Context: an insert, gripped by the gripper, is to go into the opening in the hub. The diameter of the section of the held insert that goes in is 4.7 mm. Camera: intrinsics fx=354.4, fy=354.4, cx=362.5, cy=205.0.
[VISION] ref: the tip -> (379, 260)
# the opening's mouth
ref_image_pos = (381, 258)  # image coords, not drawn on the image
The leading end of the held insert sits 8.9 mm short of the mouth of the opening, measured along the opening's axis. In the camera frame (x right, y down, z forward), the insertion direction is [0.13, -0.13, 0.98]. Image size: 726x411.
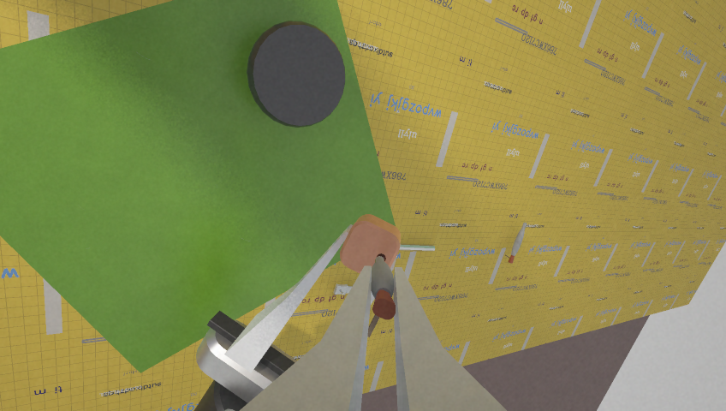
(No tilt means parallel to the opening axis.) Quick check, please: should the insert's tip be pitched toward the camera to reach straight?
Yes
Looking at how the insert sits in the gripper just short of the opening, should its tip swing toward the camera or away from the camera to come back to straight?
Its tip should swing 5° toward the camera.
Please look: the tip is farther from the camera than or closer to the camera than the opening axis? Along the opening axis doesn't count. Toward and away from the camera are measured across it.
Closer
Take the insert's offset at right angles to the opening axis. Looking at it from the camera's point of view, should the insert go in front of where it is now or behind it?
behind
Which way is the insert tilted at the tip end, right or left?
Left
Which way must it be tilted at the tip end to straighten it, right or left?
right
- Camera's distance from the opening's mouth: 18.8 cm
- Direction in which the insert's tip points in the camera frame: [0.02, -0.07, 1.00]
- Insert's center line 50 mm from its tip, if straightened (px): (368, 300)
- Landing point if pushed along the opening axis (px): (381, 255)
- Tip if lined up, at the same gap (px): (379, 263)
